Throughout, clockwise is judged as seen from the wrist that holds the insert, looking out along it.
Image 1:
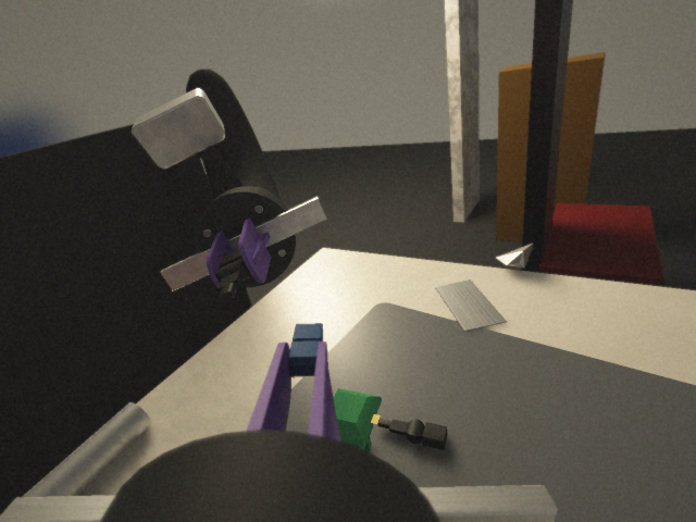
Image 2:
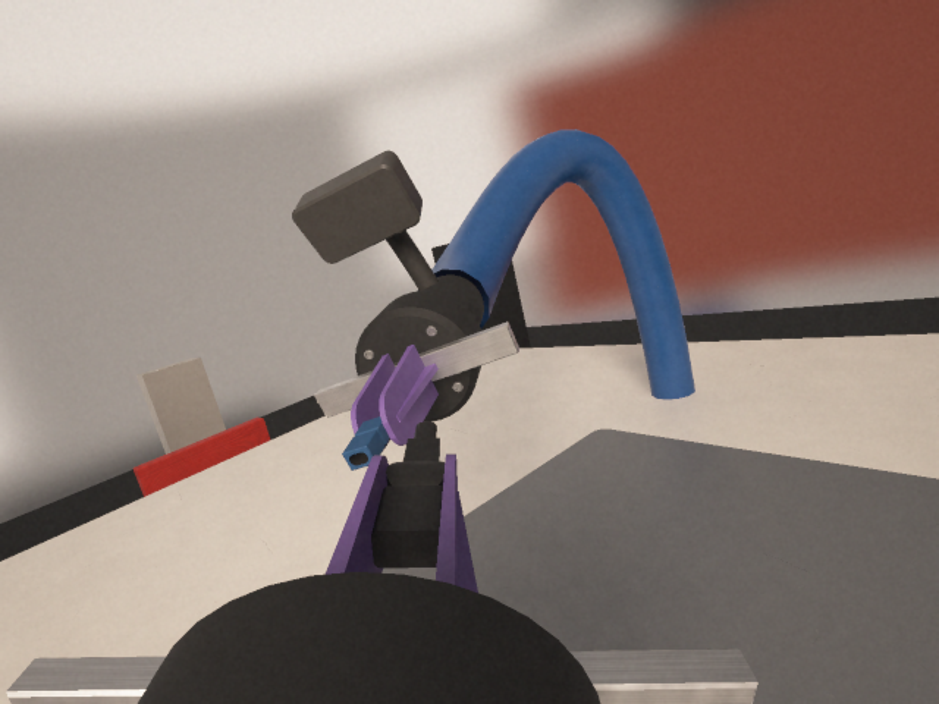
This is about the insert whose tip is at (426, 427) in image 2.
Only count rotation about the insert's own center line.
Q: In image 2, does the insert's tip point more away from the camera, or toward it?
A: Away
